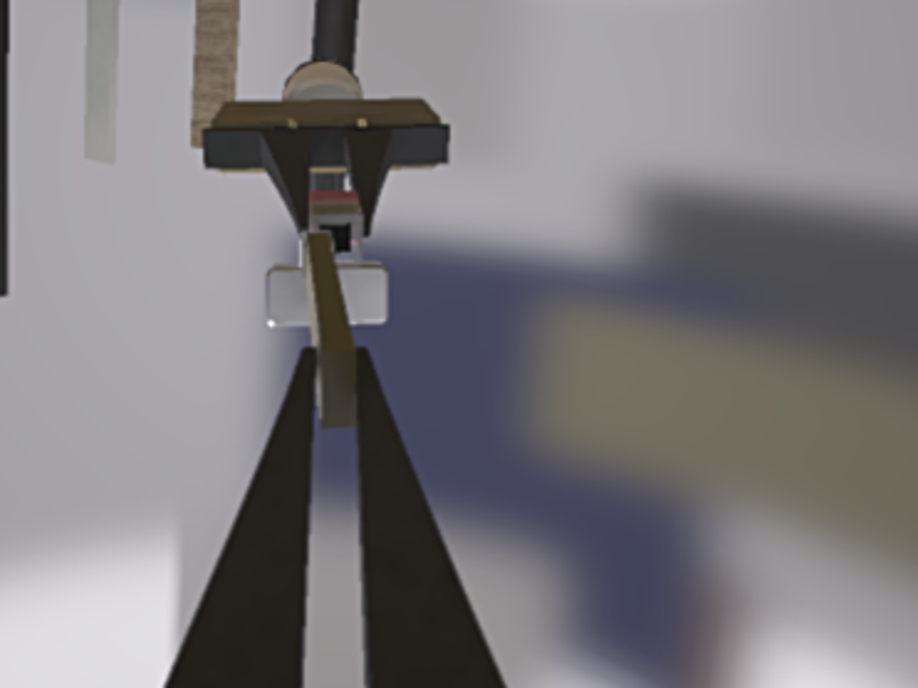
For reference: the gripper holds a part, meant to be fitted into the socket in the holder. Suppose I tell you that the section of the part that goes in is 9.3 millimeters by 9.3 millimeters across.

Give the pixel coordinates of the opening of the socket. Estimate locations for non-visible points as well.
x=335, y=238
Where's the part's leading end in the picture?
x=315, y=245
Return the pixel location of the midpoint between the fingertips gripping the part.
x=334, y=352
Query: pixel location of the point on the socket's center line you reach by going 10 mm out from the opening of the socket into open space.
x=337, y=251
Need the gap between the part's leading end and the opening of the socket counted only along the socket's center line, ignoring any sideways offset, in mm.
3.0 mm
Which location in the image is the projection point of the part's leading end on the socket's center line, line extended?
x=336, y=242
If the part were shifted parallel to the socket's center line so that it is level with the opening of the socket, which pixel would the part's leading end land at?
x=315, y=241
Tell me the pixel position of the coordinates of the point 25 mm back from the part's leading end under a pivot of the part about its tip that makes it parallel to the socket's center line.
x=315, y=282
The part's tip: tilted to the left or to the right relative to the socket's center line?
Left
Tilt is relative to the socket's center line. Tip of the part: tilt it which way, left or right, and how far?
3° to the right
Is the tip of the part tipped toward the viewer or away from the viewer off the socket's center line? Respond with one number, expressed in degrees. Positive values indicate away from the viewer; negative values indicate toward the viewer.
4
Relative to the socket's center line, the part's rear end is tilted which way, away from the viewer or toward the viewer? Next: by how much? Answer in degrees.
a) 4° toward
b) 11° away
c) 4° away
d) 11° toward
a
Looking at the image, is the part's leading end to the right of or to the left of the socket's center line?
Left
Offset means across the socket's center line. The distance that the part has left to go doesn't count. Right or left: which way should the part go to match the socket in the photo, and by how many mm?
Right, 6.6 mm
